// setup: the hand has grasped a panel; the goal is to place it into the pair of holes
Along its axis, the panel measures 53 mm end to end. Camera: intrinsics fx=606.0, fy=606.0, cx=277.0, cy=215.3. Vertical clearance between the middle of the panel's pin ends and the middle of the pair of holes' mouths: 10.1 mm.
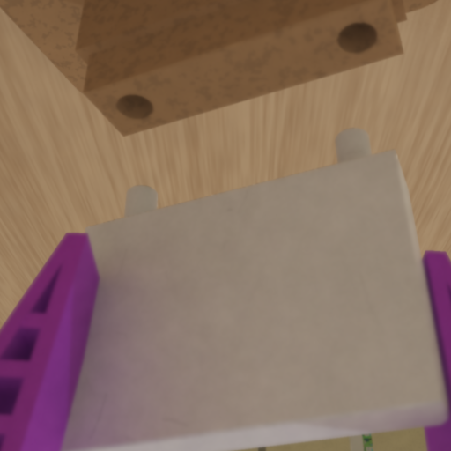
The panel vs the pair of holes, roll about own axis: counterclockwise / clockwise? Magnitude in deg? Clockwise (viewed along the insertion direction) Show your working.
Across its leading end, its midline runs from (129, 195) to (367, 132)
Matched to the pair of holes, that would run from (129, 195) to (367, 132)
So it's rolled about 0°
So: 0°
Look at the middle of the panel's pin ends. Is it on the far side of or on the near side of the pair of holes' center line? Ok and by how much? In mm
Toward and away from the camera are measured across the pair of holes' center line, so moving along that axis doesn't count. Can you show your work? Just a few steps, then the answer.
Leading end at (241, 165), pair of holes at (240, 75)
Gap along the axis ≈ 10.1 mm
Pushed straight in, it lands at (241, 127)
Its miss has a component of 52.1 px to the far side
Scale that way ≈ 3.43 px/mm
Offset = 52.1 / 3.43 = 15.2 mm
So: 15.2 mm to the far side
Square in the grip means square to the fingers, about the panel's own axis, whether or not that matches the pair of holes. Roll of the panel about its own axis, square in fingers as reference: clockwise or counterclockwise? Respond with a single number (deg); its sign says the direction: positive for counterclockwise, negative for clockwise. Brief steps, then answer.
Across its leading end, its midline runs from (129, 195) to (367, 132)
Square in the fingers, that would run from (111, 166) to (368, 165)
So it's rolled about 23° counterclockwise
So: 23
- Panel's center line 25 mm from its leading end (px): (243, 276)
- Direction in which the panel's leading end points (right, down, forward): [-0.04, -0.85, 0.53]
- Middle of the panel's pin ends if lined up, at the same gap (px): (240, 115)
